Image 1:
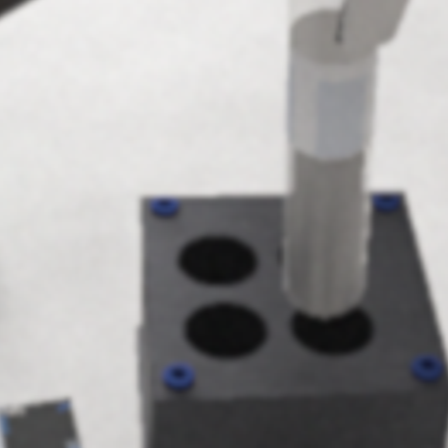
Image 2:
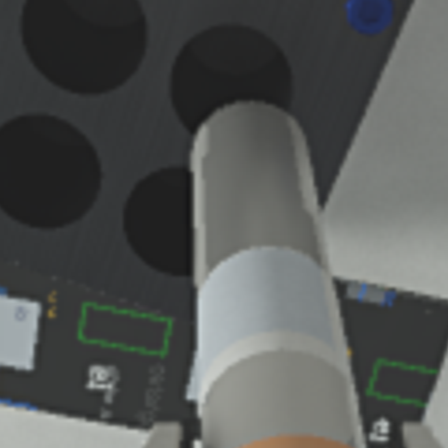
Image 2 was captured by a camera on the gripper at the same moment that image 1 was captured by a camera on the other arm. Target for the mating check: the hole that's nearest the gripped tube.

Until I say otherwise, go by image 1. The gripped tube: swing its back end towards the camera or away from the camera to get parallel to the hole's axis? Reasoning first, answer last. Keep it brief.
Leading end at [323, 289]
50 mm back along its center line: [331, 91]
If it were straight, that would be at [344, 77]
The difference has a component of 14.1 px towards the camera
At about 3.22 px/mm, that's 14.1 / 3.22 = 4.4 mm
Its back end leans asin(4.4 / 50) = 5° that way, so its leading end points away from the camera
Answer: Away
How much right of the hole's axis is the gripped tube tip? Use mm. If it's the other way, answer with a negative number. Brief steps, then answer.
Leading end at [323, 289], hole at [332, 327]
Gap along the axis ≈ 14.3 mm
Pushed straight in, it lands at [318, 341]
Its miss has a component of 12.3 px left
Scale that way ≈ 4.86 px/mm
Offset = 12.3 / 4.86 = 2.5 mm
Answer: -2.5
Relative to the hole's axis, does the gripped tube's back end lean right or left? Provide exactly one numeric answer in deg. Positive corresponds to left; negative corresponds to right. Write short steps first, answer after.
Leading end at [323, 289]
50 mm back along its center line: [331, 91]
If it were straight, that would be at [344, 77]
The difference has a component of 11.5 px left
At about 5.7 px/mm, that's 11.5 / 5.7 = 2.0 mm
Its back end leans asin(2.0 / 50) = 2° that way, so its leading end points right
Answer: +2
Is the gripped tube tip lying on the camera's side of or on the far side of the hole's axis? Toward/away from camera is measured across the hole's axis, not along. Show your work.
Image 1: leading end at [323, 289], hole at [332, 327]
Image 2: leading end at [249, 153], hole at [231, 87]
Let g be the gap along the axis, d the offset away from image 1's camera, and s the offset to the right in image 1
s ≈ -2.5 mm
In image 1 it looks 7.2 mm out along the axis: 0.74 g + 0.68 d = 7.2
In image 2 it looks 3.0 mm across the axis (right is positive): -0.88 d + 0.48 s = 3.0
Solving: g = 14.1 mm, d = -4.8 mm
Answer: Camera's side
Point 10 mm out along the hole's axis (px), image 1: [336, 290]
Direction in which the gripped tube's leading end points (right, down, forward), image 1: [0.00, 0.67, 0.75]
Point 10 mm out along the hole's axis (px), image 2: [230, 110]
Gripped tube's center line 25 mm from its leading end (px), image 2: [259, 240]
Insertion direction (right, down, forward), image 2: [0.00, -0.56, 0.83]
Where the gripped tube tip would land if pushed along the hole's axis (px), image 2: [250, 120]
